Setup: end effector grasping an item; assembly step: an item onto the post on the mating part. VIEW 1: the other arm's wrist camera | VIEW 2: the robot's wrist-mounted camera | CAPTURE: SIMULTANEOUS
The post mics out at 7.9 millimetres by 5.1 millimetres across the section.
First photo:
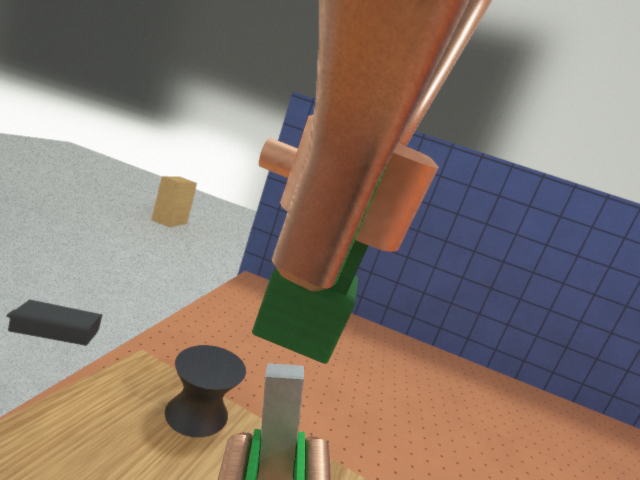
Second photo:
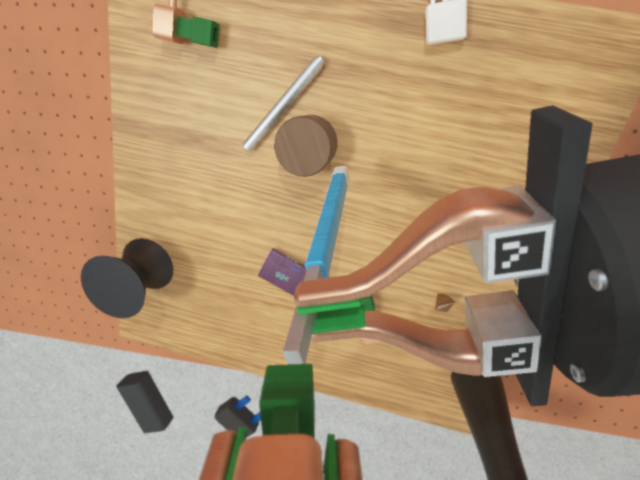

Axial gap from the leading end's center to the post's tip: 10.2 mm
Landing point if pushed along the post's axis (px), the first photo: [291, 377]
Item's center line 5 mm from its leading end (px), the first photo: [304, 310]
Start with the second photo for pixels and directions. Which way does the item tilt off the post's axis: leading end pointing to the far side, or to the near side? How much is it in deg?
Far side, 17 degrees
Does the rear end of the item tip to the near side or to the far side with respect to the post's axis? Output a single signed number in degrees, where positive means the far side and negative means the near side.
-17
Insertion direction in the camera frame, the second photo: [0.15, -0.55, 0.82]
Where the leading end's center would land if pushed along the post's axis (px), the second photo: [298, 356]
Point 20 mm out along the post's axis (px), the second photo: [276, 425]
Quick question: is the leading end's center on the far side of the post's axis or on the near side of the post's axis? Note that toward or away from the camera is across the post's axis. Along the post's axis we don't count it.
Near side
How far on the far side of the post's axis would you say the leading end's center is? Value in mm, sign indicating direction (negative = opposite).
-2.1
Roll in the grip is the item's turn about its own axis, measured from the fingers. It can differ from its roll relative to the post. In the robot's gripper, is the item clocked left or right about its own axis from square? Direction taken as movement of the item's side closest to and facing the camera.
Left
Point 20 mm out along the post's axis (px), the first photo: [293, 279]
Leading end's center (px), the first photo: [296, 330]
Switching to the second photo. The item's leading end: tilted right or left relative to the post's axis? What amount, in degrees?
Left, 6 degrees
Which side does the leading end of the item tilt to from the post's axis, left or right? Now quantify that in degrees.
Left, 6 degrees
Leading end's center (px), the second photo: [291, 387]
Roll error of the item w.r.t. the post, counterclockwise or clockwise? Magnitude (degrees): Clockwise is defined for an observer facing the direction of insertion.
Clockwise, 10 degrees
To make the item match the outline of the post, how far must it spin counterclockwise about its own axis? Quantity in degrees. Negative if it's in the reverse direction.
10
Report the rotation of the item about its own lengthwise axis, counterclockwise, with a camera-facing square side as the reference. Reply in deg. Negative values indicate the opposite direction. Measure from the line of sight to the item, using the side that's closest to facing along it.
8
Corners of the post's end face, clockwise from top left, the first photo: [267, 363], [304, 365], [304, 379], [265, 376]
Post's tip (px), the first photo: [285, 371]
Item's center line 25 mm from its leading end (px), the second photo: [283, 471]
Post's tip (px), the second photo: [293, 359]
